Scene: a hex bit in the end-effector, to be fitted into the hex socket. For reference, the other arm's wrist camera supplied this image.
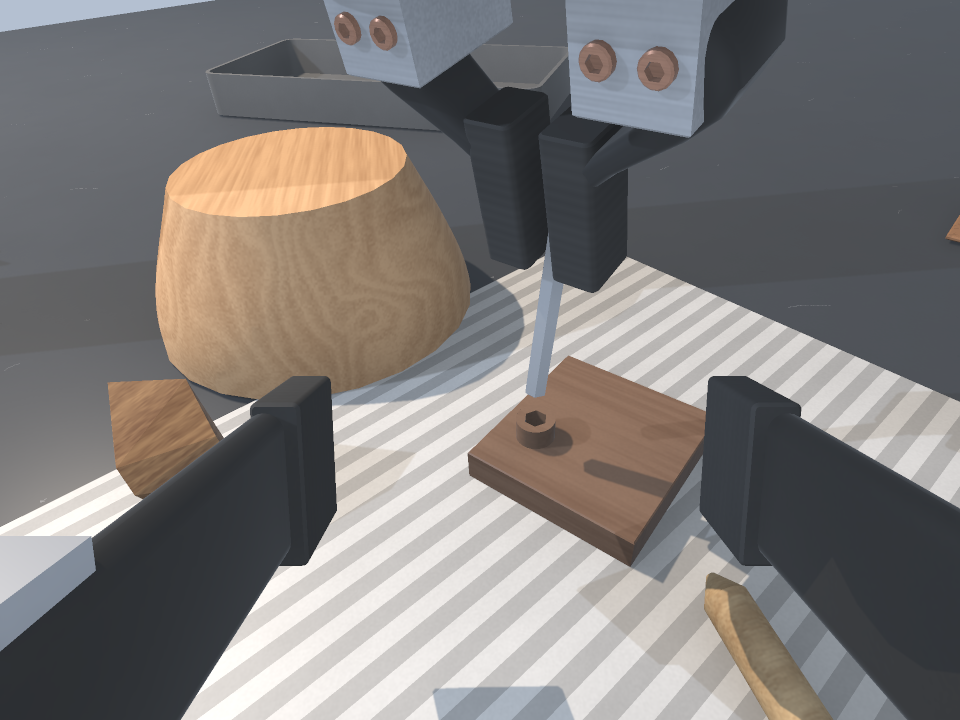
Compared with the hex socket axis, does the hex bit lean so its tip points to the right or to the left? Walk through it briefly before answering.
Tip at (535, 391)
30 mm back along its center line: (552, 280)
If it were straight, that would be at (536, 284)
The difference has a component of 15.9 px to the right
At about 4.77 px/mm, that's 15.9 / 4.77 = 3.3 mm
Its rear end leans asin(3.3 / 30) = 6° that way, so its tip points to the left
Answer: left

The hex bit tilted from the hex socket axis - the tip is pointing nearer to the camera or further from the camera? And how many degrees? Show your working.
Tip at (535, 391)
30 mm back along its center line: (552, 280)
If it were straight, that would be at (536, 284)
The difference has a component of 4.5 px further from the camera
At about 2.5 px/mm, that's 4.5 / 2.5 = 1.8 mm
Its rear end leans asin(1.8 / 30) = 3° that way, so its tip points nearer to the camera
Answer: nearer, 3 degrees

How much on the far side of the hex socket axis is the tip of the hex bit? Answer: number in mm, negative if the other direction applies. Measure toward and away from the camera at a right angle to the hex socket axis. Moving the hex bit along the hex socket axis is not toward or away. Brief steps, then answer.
Tip at (535, 391), hex socket at (535, 418)
Gap along the axis ≈ 12.1 mm
Pushed straight in, it lands at (534, 427)
Its miss has a component of 9.5 px nearer to the camera
Scale that way ≈ 2.78 px/mm
Offset = 9.5 / 2.78 = 3.4 mm
Answer: -3.4
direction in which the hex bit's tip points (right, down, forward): [-0.08, 0.81, 0.57]
